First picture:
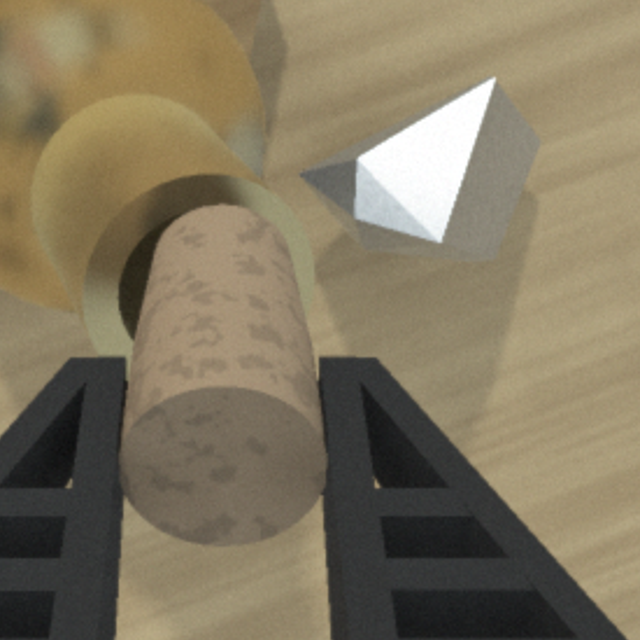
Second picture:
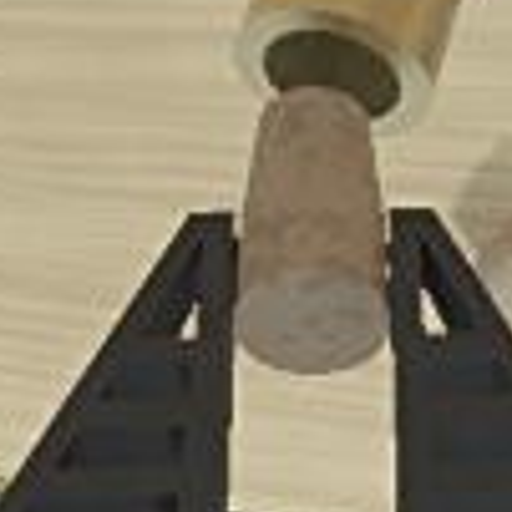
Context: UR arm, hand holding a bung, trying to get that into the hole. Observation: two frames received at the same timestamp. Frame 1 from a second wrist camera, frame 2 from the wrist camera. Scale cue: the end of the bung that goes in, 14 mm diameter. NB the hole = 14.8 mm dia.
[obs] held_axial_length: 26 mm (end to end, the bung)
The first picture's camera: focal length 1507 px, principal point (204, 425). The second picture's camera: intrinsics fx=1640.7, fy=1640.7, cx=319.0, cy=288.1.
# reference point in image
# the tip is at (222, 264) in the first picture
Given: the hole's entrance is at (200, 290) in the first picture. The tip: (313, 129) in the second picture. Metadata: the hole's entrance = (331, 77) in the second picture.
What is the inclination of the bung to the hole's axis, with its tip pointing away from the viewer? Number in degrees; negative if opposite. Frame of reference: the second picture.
16
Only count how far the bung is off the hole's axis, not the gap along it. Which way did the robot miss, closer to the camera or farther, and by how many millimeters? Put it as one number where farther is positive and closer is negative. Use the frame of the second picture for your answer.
+3.9 mm
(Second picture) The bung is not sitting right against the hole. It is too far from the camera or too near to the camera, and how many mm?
Too far from the camera, by 3.9 mm.
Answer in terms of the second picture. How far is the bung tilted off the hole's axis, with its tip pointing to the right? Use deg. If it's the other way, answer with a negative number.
-12
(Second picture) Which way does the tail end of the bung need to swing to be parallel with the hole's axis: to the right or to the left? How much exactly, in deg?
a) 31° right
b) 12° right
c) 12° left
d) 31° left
c
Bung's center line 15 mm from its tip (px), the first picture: (222, 372)
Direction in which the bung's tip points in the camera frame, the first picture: [0.01, -0.63, 0.78]
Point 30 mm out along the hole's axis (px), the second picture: (246, 328)
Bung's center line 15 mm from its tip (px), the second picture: (312, 234)
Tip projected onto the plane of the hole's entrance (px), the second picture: (324, 98)
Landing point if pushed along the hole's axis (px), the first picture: (209, 248)
